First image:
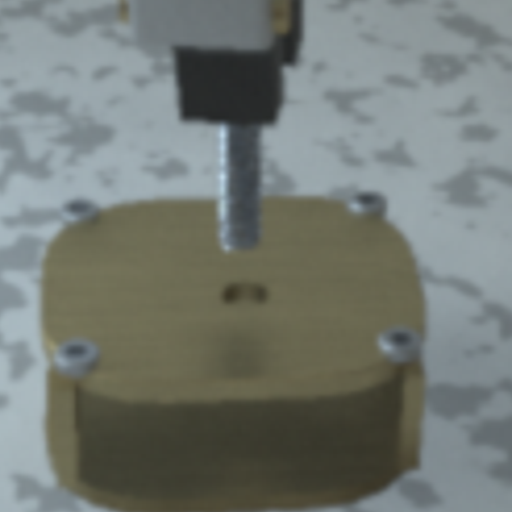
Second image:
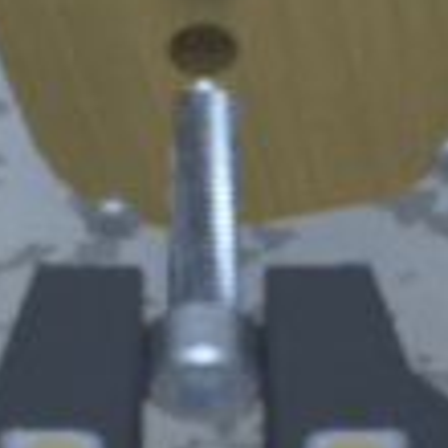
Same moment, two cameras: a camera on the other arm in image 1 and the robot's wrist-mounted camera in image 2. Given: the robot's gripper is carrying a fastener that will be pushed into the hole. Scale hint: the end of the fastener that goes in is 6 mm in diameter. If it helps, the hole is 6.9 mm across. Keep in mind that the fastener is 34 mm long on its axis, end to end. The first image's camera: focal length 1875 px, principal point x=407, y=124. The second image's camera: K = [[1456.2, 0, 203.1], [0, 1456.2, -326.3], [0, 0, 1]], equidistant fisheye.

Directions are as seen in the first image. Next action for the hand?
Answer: Shift the fastener 0.08 cm right. Then guide it straight in.

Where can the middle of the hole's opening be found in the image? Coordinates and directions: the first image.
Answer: x=245, y=295

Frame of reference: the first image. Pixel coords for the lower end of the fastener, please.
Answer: x=240, y=240

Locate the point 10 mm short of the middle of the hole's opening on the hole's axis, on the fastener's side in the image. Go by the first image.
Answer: x=246, y=236

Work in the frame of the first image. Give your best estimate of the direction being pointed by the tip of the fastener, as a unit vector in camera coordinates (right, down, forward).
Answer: [-0.04, 0.88, 0.48]

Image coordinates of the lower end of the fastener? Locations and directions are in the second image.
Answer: x=204, y=105

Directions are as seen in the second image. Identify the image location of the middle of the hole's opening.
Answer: x=203, y=50

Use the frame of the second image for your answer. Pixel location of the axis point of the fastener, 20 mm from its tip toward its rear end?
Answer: x=203, y=262

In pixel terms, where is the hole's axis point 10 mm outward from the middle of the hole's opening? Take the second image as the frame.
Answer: x=203, y=118

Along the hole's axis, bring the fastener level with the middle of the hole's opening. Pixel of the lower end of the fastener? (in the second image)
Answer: x=204, y=43

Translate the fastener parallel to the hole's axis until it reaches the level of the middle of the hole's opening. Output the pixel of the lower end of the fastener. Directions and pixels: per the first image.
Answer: x=239, y=294
